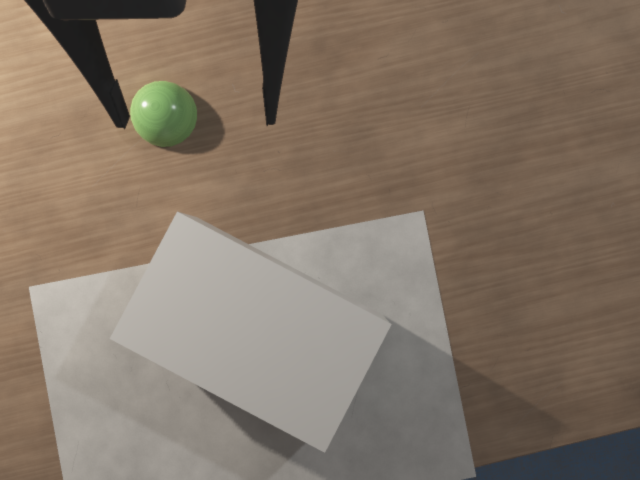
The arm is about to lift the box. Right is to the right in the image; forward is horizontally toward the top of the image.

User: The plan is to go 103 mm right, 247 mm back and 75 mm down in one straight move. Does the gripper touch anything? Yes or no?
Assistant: No
